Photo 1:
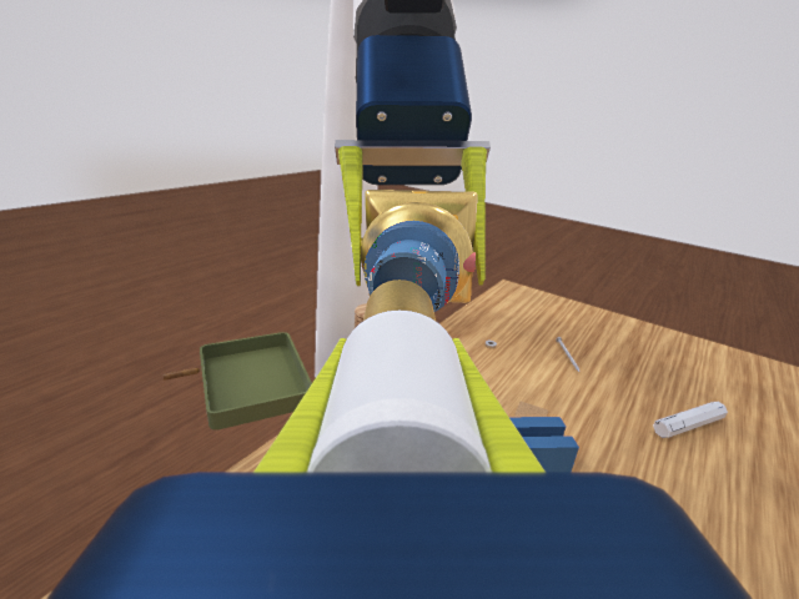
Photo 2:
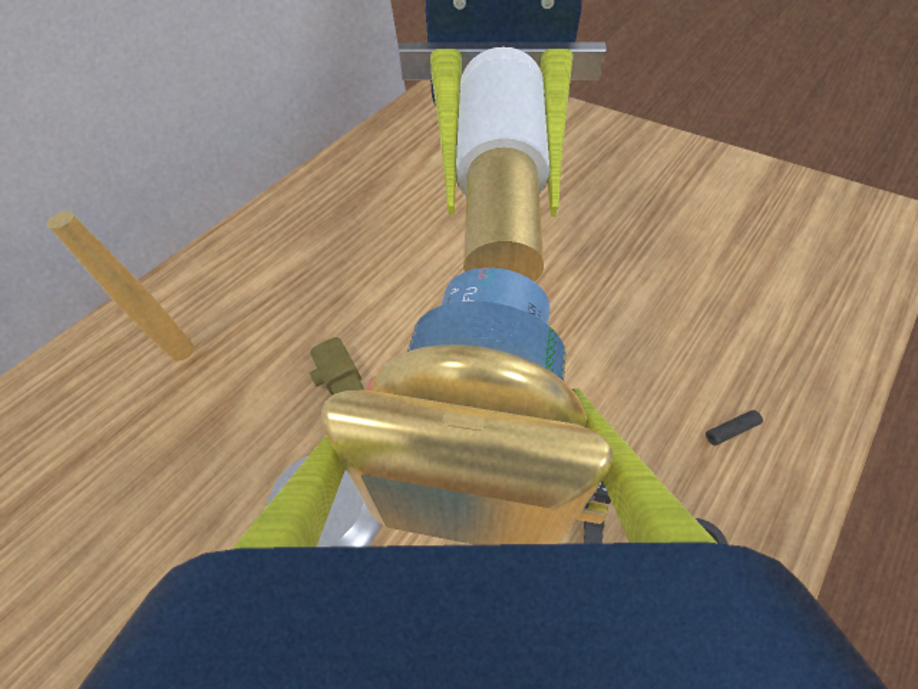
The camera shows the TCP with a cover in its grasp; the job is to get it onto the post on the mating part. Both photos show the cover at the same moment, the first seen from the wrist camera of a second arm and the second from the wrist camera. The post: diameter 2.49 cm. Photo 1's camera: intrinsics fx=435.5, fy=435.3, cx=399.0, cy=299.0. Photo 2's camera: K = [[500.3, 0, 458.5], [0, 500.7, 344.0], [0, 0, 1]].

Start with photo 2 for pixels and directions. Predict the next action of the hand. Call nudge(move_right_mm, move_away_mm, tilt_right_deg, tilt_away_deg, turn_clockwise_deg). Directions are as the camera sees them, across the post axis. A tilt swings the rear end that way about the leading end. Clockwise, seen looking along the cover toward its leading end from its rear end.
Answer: nudge(2.2, 3.9, 8, 5, 0)
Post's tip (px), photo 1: (399, 312)
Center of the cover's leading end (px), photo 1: (405, 288)
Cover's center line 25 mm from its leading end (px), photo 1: (413, 267)
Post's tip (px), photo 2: (503, 268)
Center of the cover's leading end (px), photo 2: (496, 304)
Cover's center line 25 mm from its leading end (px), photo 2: (482, 377)
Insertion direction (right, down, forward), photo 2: [0.03, -0.87, 0.49]
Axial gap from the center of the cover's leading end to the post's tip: 16.3 mm
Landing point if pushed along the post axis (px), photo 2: (496, 260)
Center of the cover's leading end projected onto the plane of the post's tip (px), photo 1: (406, 302)
